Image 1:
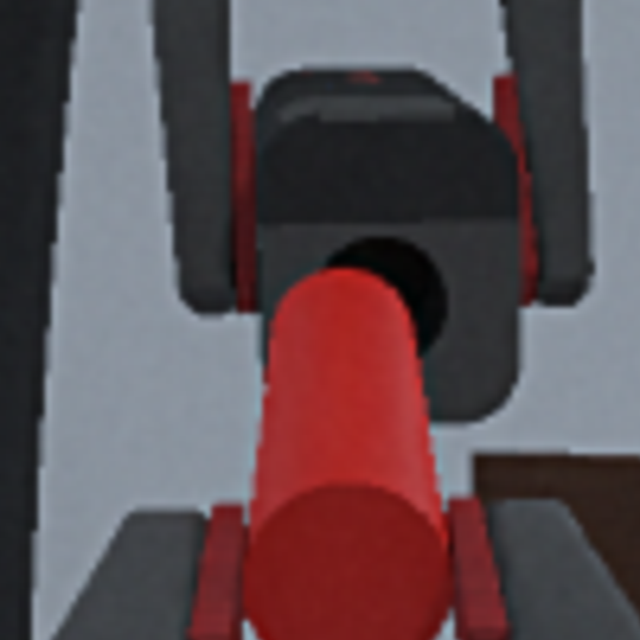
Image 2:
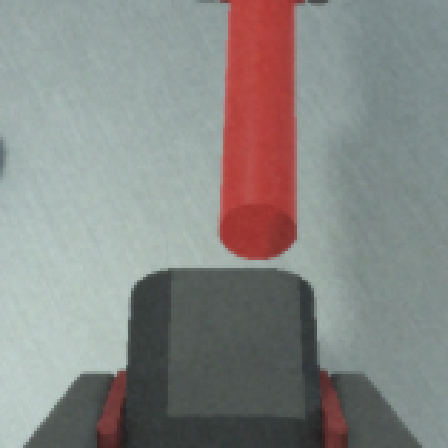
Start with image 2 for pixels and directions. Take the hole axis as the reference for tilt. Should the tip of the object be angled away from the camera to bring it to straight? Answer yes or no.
yes

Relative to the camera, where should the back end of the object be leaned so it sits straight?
Toward the camera

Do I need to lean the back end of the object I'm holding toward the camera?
Yes.

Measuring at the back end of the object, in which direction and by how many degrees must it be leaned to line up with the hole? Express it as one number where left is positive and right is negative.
+1.8°

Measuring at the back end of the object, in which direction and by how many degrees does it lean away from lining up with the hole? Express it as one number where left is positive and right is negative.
-1.8°

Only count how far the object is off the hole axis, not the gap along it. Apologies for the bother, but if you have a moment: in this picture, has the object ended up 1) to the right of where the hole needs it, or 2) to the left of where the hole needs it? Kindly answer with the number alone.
1

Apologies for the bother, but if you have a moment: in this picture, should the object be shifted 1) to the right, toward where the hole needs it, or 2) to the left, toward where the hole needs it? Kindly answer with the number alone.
2
